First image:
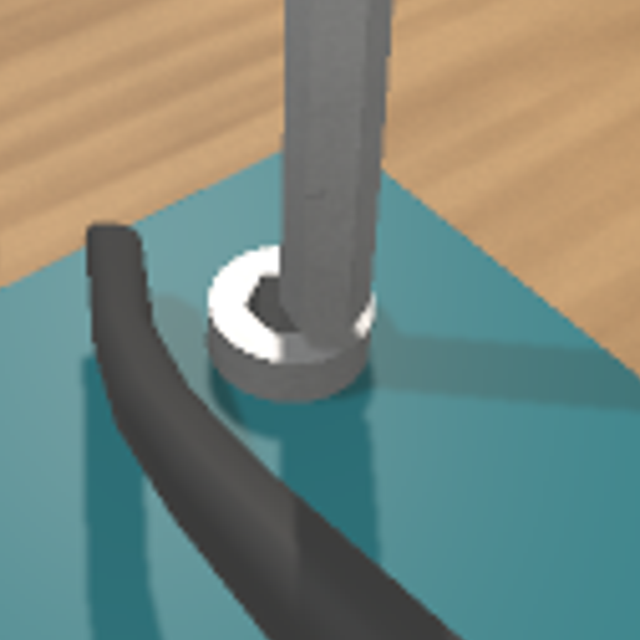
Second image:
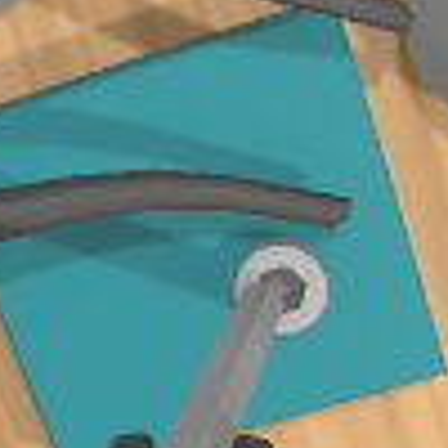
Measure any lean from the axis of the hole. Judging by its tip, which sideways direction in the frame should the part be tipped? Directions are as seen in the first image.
Left
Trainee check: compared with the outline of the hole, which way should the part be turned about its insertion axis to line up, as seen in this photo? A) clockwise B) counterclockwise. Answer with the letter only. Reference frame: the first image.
B
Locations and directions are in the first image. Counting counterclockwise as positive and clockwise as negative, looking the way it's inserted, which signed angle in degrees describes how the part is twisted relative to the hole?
-12°
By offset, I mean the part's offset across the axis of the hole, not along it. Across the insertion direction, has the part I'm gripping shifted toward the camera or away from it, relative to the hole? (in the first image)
It has shifted toward the camera.
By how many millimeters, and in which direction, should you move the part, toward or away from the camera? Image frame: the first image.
1.9 mm away from the camera
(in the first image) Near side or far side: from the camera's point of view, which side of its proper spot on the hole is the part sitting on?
Near side
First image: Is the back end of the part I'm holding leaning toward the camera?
Yes.
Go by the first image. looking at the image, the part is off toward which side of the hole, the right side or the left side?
the right side
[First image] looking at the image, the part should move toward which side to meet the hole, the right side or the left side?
the left side
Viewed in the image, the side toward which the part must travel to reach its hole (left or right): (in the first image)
Left
